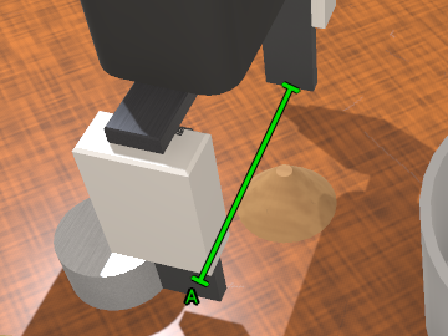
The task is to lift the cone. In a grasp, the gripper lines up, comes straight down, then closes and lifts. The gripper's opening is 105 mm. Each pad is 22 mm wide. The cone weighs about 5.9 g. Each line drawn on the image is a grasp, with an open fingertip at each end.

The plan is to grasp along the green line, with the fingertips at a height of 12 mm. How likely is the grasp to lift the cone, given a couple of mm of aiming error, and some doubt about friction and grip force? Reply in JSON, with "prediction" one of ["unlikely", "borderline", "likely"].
{"prediction": "unlikely"}
